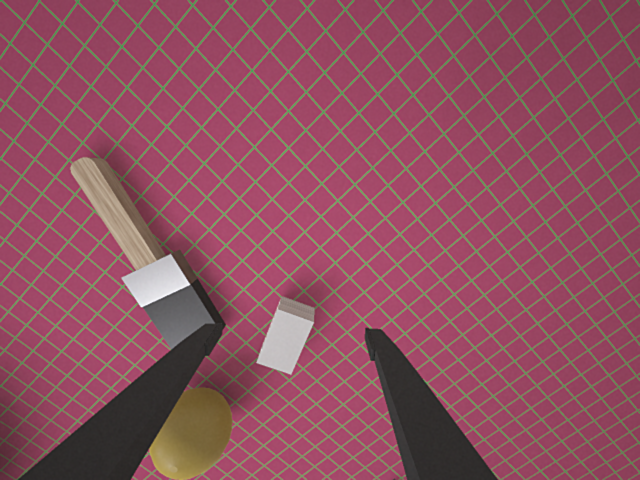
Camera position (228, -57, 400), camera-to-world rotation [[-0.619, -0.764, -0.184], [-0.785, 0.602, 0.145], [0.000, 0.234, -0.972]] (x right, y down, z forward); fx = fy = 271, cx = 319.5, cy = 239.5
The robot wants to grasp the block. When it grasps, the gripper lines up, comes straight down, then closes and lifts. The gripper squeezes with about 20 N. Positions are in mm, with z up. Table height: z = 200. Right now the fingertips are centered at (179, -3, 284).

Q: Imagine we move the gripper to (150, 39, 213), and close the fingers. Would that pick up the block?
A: Yes

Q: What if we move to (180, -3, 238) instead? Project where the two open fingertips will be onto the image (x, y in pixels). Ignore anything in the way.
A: (246, 288) and (352, 291)

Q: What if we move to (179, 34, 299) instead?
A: (149, 393) and (303, 398)

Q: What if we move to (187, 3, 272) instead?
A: (212, 310) and (343, 314)

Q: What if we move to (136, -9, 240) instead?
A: (296, 331) and (399, 334)

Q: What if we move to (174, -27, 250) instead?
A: (277, 278) and (393, 282)

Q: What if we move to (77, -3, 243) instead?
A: (343, 398) and (441, 401)

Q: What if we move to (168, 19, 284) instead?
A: (205, 366) and (342, 370)
